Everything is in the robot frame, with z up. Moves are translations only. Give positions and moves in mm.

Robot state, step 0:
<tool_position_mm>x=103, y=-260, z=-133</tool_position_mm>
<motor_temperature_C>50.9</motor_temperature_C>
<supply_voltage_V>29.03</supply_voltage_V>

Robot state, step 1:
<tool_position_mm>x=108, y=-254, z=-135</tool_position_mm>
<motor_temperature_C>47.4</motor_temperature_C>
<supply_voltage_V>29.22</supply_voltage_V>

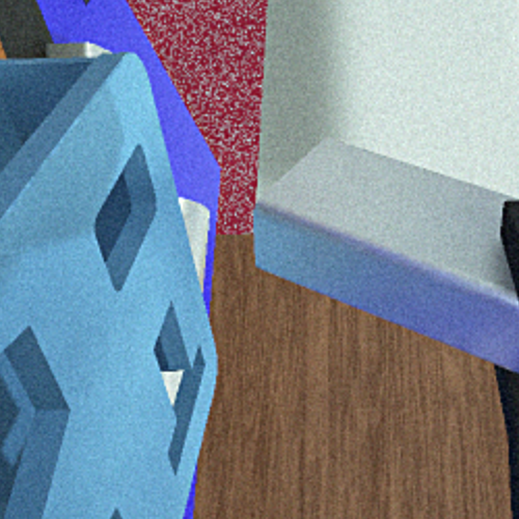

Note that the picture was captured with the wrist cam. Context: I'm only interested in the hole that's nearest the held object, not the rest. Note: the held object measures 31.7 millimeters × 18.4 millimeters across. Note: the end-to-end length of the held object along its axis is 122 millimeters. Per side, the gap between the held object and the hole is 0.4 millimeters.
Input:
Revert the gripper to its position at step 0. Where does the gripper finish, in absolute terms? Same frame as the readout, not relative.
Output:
x=103, y=-260, z=-133
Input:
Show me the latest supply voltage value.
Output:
29.22 V
